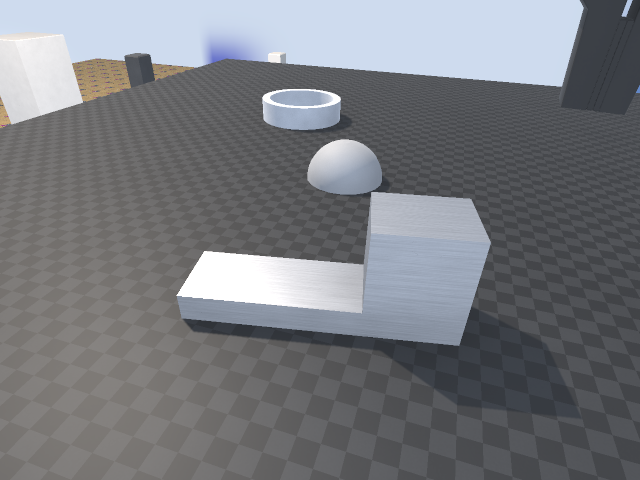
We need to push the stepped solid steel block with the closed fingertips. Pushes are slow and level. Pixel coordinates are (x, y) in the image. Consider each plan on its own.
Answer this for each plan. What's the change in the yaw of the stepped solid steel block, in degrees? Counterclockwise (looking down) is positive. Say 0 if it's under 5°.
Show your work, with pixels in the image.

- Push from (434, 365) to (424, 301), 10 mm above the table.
Center of mass: (367, 275)
Looking along the push, its line passes 29 mm right of the center of mass.
Pushing on the right turns it counterclockwise.
Answer: 24

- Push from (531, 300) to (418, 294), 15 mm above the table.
Center of mass: (367, 275)
Looking along the push, its line passes 4 mm left of the center of mass.
That leaves almost no lever to turn it.
Answer: 0

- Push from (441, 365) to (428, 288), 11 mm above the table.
Center of mass: (367, 275)
Looking along the push, its line passes 32 mm right of the center of mass.
Pushing on the right turns it counterclockwise.
Answer: 32
